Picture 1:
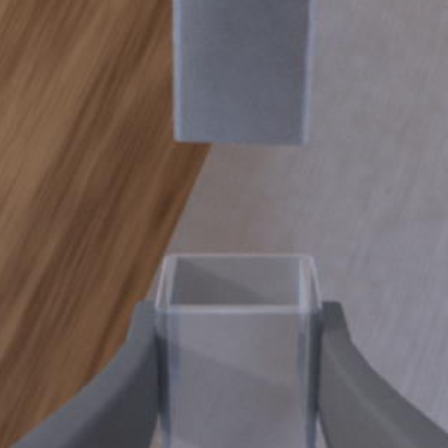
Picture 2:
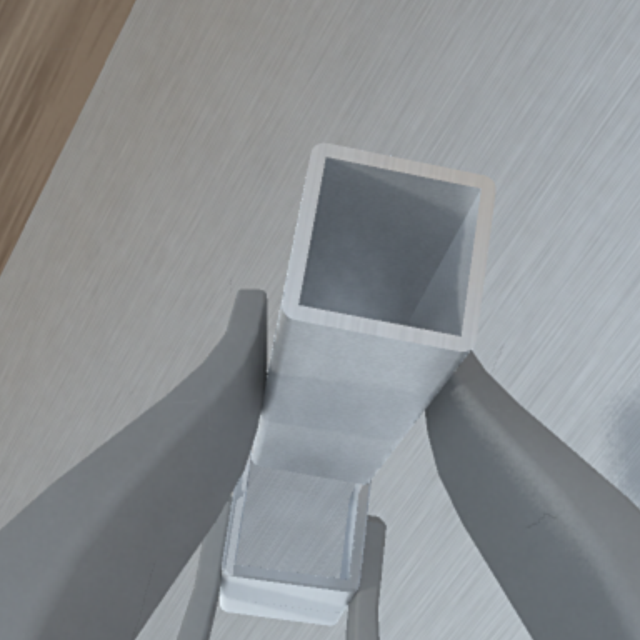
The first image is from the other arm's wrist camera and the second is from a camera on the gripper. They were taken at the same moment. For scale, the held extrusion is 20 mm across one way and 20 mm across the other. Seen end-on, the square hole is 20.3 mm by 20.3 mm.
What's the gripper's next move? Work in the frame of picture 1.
Swing the held extrusion's back end 5.7° further from the camera, pivoting on its tip. Shift the held extrusion 11 mm nearer to the camera. Then push it straight in.
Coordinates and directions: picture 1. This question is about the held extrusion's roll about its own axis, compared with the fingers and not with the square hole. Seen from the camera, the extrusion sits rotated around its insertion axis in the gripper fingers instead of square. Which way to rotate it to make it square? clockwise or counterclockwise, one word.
counterclockwise
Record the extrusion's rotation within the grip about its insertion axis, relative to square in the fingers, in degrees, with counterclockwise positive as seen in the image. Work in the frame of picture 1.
-7.7°
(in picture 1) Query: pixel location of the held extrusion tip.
(242, 121)
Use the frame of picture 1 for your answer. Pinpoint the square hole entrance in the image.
(238, 279)
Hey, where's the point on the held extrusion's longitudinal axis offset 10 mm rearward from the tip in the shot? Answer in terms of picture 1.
(243, 57)
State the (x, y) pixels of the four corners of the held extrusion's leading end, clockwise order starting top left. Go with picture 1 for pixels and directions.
(183, 100), (304, 104), (307, 146), (172, 141)
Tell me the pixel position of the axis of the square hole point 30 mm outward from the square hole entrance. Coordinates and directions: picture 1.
(238, 83)
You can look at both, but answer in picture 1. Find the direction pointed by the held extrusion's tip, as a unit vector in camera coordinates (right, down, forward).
[-0.03, 0.85, 0.53]
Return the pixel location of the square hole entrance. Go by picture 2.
(299, 515)
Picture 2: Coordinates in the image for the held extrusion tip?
(320, 416)
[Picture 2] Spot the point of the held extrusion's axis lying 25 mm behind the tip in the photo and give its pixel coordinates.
(337, 376)
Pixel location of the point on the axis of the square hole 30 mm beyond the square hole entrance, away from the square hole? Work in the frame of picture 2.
(312, 466)
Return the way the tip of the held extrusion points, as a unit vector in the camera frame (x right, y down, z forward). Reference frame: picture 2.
[-0.14, 0.30, 0.95]
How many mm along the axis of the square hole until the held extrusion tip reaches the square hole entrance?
22 mm
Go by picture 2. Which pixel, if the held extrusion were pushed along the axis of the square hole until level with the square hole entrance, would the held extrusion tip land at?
(310, 456)
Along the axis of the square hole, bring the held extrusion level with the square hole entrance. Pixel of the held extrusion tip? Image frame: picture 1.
(241, 254)
